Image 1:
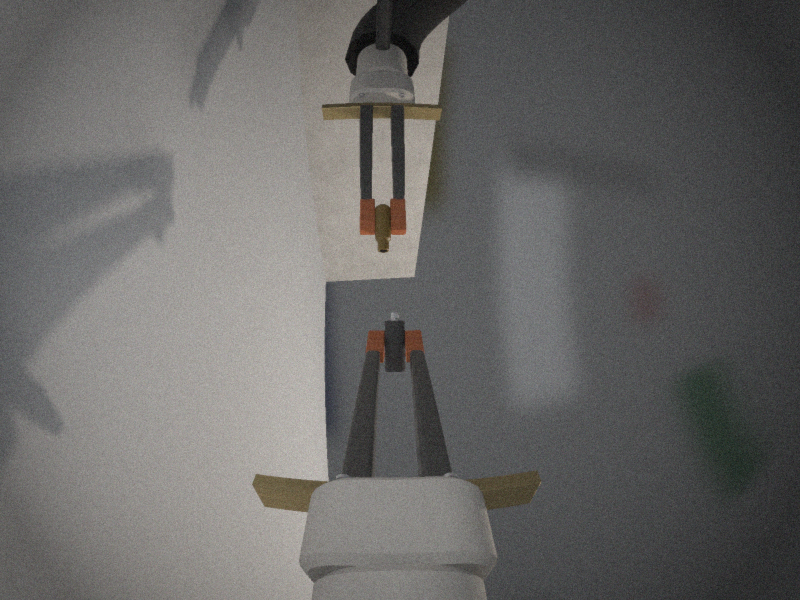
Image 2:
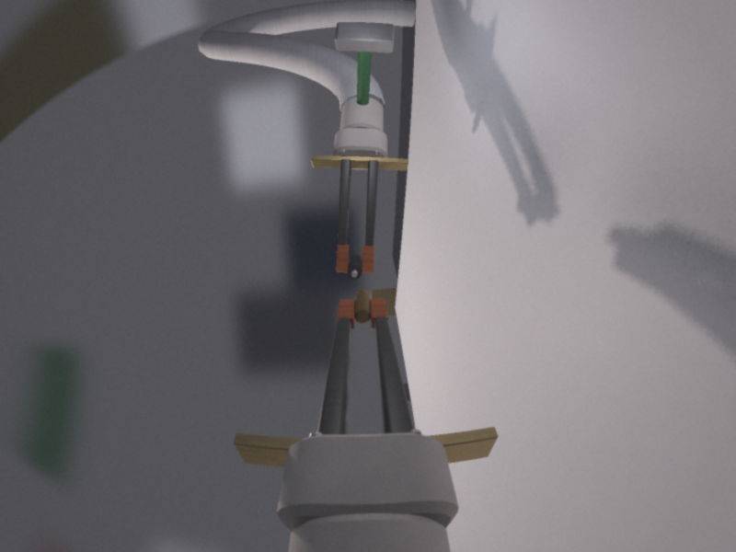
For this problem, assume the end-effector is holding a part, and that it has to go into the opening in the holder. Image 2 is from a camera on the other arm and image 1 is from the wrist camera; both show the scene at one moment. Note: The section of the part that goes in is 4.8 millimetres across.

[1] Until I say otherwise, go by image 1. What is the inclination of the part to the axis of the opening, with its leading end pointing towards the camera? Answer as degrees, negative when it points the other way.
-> 1
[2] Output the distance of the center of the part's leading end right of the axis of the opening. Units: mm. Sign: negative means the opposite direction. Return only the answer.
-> 6.4
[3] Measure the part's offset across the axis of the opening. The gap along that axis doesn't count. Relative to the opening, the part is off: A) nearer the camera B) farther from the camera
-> B
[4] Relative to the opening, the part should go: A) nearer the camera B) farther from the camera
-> A
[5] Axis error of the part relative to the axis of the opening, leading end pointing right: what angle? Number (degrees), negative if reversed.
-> 1
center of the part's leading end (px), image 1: (394, 312)
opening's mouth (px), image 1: (383, 250)
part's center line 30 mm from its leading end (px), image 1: (395, 358)
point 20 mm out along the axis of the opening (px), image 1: (383, 279)
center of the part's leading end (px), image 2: (354, 275)
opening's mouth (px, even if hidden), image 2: (362, 293)
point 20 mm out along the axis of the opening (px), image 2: (361, 282)
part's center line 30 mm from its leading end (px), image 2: (355, 263)
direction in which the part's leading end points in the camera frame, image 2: [0.01, 0.39, -0.92]
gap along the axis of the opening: 42.0 mm
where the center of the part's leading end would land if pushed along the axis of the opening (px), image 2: (353, 297)
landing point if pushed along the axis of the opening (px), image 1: (392, 252)
